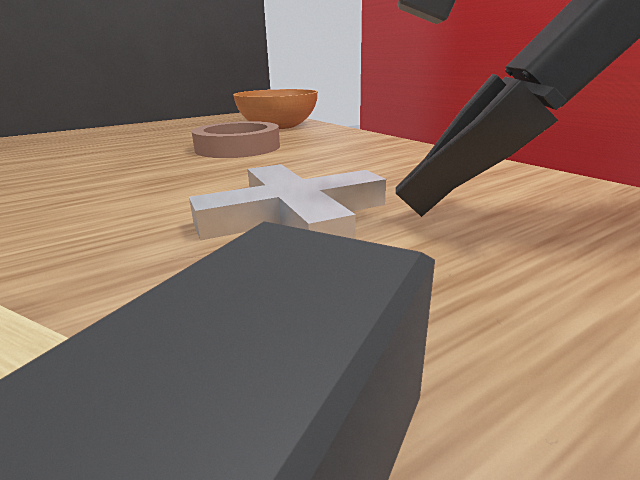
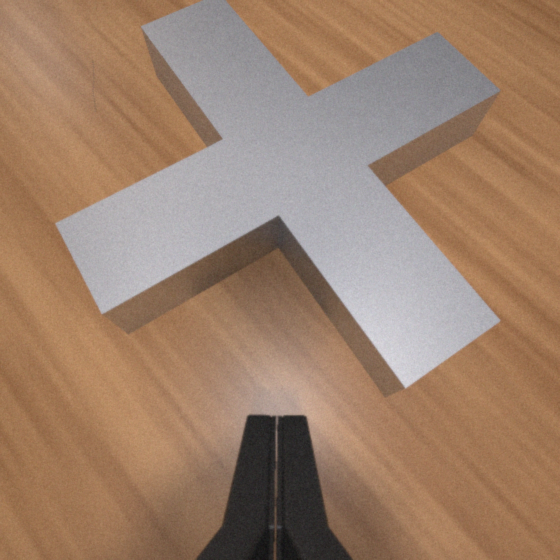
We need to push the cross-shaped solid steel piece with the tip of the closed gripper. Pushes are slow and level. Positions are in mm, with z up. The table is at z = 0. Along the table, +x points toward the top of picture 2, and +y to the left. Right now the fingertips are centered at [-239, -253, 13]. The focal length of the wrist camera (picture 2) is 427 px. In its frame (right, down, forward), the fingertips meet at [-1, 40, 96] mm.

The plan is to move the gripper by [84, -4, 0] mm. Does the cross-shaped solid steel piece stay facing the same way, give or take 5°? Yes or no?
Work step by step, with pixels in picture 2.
The push goes from [276, 458] to [290, 151].
In picture 2, it goes mostly up.
The center of mass is at [293, 173]. Projected to the push's height, it's at [293, 166].
The push's line passes through the center of mass.
Pushing up, through the center of mass, slides it with almost no turn.
Answer: Yes
